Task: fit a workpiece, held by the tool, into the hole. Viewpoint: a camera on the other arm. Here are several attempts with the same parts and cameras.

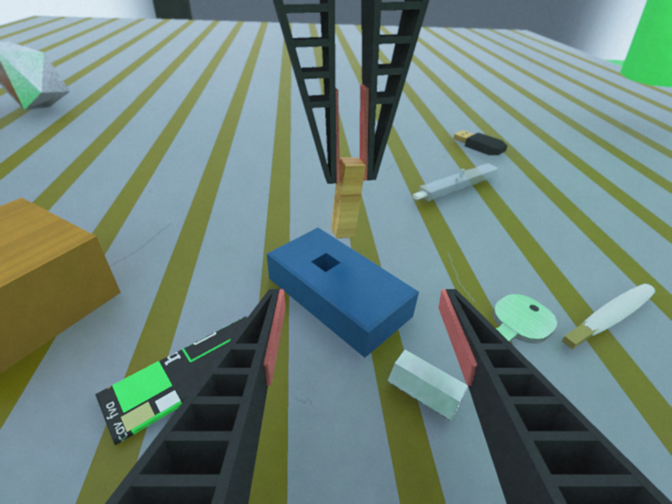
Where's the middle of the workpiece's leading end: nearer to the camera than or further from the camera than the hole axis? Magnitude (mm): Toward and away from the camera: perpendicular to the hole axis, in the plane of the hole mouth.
Further, 7 mm
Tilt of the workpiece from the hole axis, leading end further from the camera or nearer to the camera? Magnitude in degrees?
Nearer, 6°
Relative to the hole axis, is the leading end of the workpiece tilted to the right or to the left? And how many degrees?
Left, 4°
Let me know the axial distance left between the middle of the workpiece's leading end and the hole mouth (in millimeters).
10 mm

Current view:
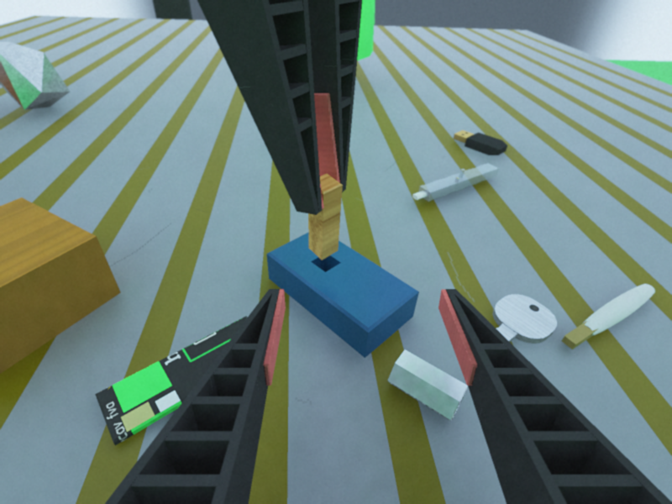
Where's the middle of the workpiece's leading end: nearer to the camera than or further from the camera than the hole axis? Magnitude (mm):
Nearer, 8 mm
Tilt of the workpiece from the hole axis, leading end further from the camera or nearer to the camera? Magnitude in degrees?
Further, 8°
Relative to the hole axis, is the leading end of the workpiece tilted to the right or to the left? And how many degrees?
0°
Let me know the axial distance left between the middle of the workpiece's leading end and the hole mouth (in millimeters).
12 mm

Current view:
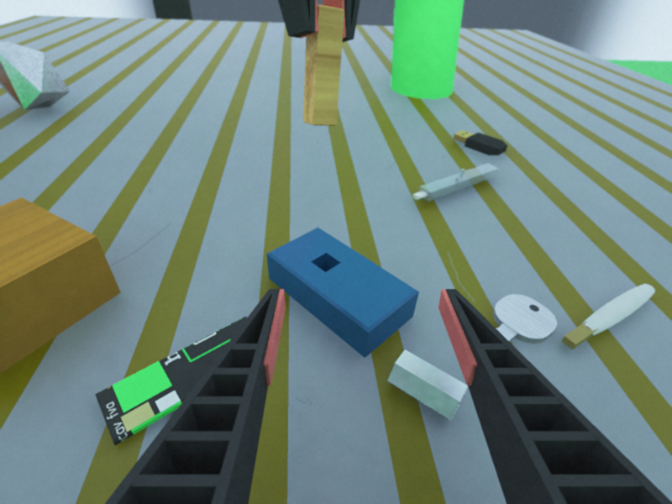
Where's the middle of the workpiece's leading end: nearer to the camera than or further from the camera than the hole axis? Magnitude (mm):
Nearer, 2 mm
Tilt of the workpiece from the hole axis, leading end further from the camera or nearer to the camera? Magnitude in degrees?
Nearer, 15°
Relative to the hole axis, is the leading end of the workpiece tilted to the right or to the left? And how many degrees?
Left, 2°
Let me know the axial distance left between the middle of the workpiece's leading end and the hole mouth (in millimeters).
58 mm

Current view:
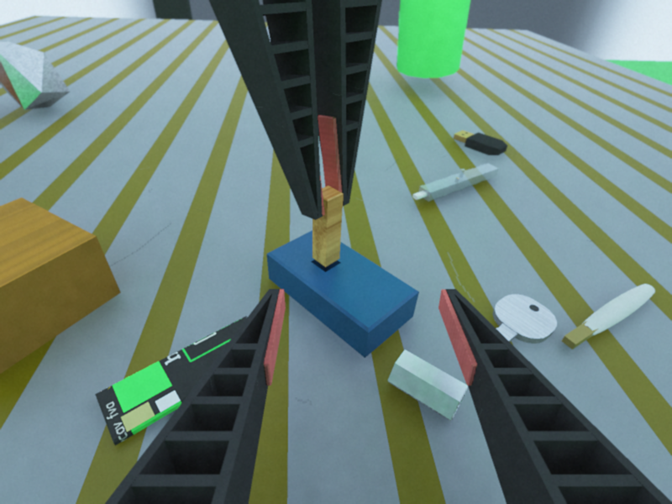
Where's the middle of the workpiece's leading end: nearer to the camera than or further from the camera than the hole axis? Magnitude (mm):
0 mm
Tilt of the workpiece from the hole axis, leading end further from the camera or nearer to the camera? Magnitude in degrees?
0°
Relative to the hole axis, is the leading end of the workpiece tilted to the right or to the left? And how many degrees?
0°
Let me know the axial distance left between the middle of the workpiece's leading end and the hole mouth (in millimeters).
2 mm

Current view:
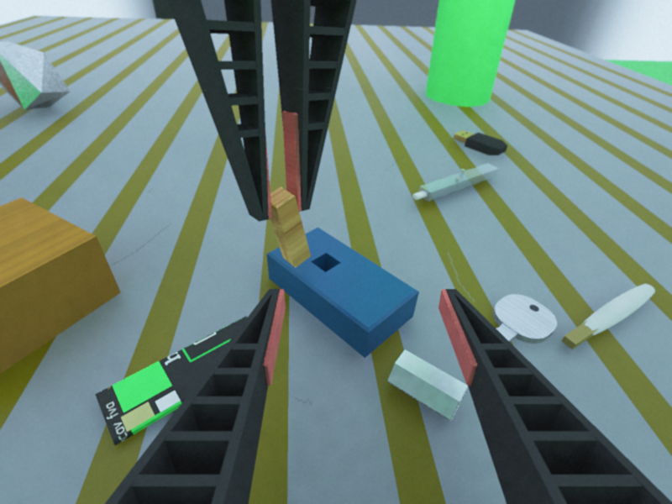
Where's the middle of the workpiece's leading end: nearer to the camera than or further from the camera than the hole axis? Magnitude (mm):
Nearer, 4 mm
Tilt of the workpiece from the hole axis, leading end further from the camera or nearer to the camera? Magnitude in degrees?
Further, 9°
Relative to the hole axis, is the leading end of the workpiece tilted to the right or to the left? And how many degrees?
Right, 10°
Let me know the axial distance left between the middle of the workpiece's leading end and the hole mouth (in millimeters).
6 mm

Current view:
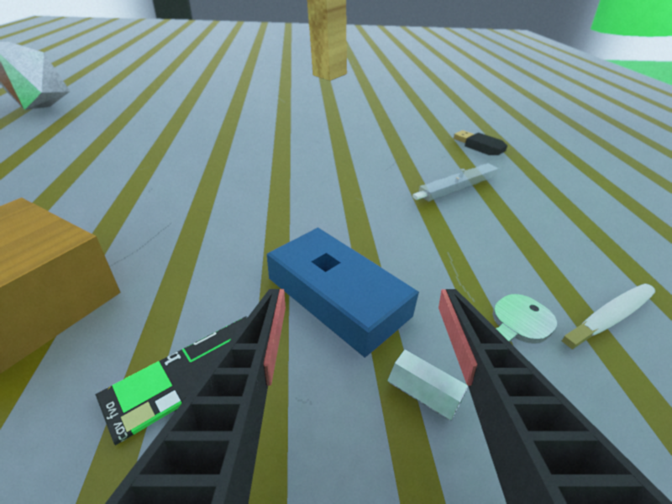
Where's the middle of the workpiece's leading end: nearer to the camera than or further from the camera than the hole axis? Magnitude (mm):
Further, 11 mm
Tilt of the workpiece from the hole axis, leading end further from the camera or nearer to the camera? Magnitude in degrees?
Further, 4°
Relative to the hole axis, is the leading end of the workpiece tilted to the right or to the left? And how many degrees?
Right, 4°
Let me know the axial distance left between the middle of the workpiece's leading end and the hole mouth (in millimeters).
69 mm

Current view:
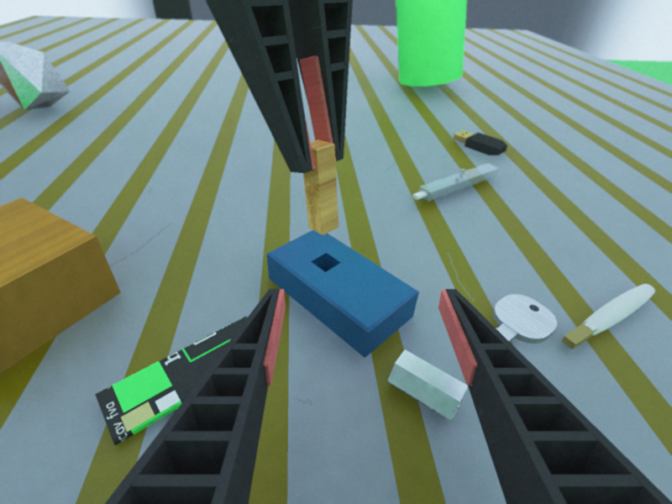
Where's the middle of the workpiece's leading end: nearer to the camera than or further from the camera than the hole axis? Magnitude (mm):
Nearer, 6 mm
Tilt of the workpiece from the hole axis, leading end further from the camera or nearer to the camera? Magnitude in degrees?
Nearer, 7°
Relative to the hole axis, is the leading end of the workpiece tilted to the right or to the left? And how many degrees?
Right, 5°
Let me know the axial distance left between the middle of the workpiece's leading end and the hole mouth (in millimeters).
21 mm

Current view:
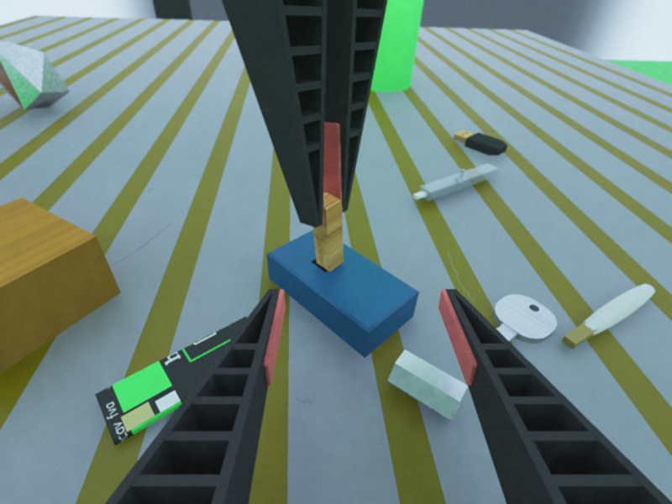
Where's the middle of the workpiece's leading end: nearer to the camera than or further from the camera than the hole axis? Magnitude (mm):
Nearer, 1 mm
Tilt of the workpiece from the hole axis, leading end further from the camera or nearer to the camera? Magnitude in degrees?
Further, 4°
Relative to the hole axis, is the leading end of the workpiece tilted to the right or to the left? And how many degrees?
Right, 4°
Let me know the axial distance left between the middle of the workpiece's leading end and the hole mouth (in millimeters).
1 mm
